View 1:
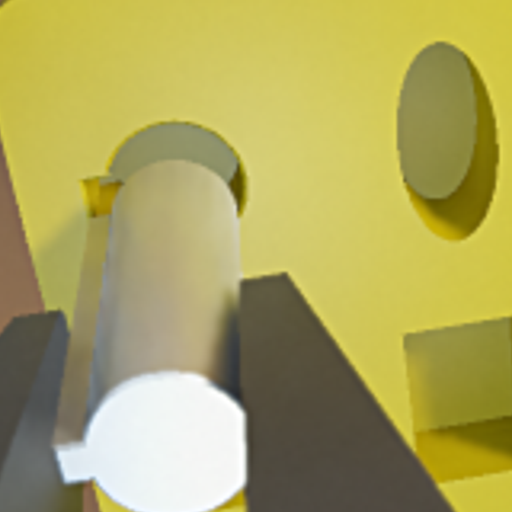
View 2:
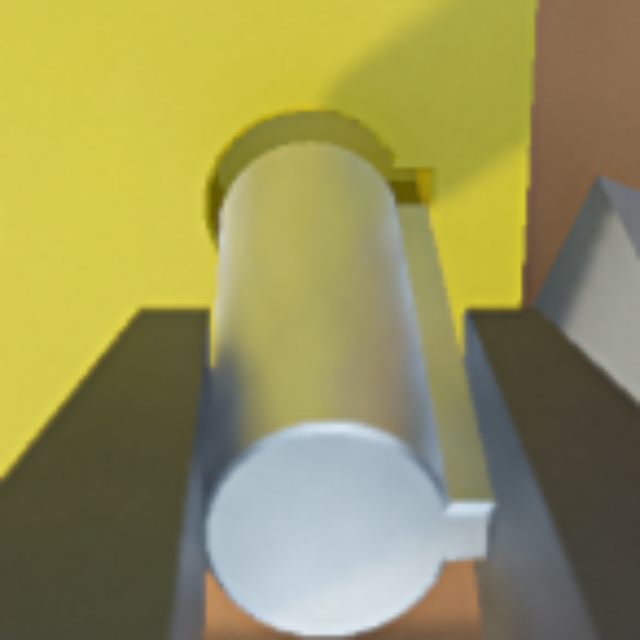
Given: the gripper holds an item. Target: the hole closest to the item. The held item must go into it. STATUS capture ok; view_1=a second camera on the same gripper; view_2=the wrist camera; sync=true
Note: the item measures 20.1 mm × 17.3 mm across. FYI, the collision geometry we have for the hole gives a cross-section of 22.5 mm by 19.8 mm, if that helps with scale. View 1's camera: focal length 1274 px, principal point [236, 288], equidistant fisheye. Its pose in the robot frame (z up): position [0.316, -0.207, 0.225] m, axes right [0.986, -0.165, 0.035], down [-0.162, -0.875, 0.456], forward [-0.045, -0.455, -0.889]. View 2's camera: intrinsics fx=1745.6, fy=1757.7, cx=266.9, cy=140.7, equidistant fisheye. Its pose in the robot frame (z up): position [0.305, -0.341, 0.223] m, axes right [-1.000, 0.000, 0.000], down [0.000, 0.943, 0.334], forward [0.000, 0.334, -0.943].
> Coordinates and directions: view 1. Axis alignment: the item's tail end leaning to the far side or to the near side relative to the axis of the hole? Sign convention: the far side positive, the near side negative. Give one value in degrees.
0
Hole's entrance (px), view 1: [174, 189]
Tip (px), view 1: [174, 217]
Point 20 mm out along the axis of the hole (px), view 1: [173, 250]
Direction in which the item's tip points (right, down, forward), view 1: [-0.03, -0.46, 0.89]
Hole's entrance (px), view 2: [306, 205]
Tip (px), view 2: [309, 224]
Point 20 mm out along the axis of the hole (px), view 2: [310, 286]
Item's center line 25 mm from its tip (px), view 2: [315, 337]
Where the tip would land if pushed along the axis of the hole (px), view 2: [307, 196]
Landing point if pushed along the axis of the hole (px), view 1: [175, 196]

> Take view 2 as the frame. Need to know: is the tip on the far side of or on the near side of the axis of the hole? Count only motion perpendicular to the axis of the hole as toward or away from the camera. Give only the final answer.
Near side

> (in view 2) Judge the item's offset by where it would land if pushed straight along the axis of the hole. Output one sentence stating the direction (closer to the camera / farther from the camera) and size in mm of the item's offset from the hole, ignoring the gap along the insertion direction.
The item is 0.9 mm closer to the camera.
